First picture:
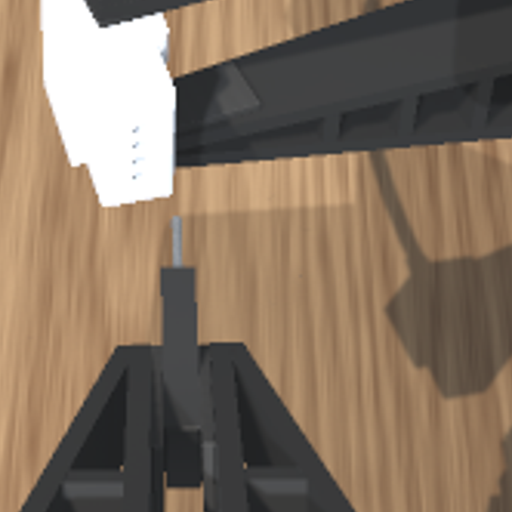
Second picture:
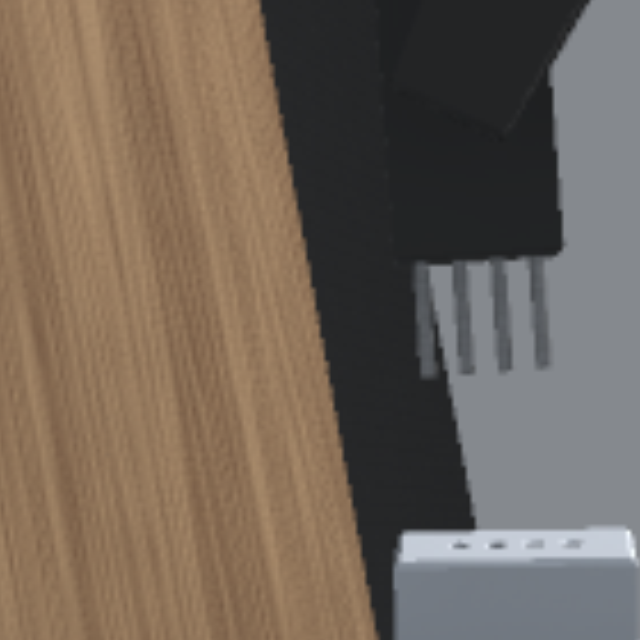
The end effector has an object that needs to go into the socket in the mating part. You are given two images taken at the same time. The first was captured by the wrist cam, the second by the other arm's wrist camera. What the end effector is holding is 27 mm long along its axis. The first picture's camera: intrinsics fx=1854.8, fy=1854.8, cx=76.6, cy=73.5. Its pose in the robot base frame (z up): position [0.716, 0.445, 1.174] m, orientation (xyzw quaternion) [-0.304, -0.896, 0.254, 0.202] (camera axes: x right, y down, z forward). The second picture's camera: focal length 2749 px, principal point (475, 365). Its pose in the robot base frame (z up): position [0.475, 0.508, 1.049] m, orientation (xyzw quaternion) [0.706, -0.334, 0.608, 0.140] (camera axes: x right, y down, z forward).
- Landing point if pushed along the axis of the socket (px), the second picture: (490, 548)
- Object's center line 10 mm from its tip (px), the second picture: (475, 221)
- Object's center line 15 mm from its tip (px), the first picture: (180, 357)
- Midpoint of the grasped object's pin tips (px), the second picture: (486, 372)
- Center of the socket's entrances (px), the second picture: (514, 544)
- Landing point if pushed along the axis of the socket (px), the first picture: (147, 163)
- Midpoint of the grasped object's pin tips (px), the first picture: (177, 241)
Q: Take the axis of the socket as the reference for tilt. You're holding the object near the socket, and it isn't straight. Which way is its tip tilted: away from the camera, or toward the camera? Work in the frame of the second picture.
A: toward
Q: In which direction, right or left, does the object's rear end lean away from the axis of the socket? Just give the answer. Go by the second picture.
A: Left
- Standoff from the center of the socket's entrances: 12.0 mm
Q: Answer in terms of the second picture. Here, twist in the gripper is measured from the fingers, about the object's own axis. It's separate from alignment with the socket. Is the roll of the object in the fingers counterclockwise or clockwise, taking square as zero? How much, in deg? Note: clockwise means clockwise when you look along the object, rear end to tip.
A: 0 degrees
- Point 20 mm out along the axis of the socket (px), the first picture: (190, 289)
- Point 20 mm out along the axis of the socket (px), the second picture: (508, 248)
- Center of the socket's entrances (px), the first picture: (139, 154)
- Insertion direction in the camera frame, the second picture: [0.02, 0.98, 0.19]
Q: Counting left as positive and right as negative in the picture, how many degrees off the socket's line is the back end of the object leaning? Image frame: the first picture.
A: 15°
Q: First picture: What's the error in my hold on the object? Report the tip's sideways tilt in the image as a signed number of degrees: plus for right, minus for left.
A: 15°
